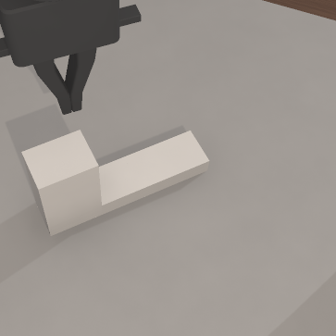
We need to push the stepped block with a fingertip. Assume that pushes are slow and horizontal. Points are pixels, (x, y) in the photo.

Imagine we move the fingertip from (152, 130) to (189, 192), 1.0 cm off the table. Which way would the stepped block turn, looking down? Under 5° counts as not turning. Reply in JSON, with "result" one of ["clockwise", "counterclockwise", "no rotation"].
{"result": "clockwise"}
